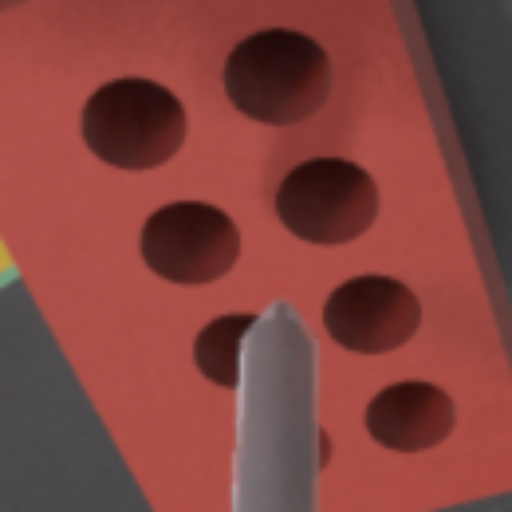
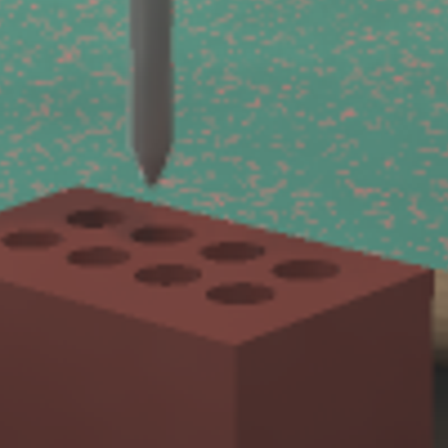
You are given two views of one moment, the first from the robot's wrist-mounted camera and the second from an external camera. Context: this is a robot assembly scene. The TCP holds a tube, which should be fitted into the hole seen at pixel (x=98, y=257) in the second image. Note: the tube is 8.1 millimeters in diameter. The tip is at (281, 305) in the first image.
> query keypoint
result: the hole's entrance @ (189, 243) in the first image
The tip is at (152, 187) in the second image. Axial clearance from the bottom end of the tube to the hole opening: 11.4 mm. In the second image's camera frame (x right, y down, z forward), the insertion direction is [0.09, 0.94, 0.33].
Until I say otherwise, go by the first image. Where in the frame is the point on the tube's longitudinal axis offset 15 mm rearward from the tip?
(279, 396)
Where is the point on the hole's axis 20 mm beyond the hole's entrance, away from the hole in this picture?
(179, 346)
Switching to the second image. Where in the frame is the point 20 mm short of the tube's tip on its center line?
(151, 80)
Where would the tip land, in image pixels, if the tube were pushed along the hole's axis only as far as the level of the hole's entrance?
(153, 248)
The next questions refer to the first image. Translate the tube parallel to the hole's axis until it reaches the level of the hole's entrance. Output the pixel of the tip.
(282, 249)
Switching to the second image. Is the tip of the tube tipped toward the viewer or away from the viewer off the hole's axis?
away
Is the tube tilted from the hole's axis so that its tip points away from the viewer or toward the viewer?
away
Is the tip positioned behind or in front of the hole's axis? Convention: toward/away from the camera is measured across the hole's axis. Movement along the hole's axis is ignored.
behind
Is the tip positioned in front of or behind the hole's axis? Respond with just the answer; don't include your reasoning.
behind
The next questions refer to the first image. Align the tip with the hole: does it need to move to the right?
no
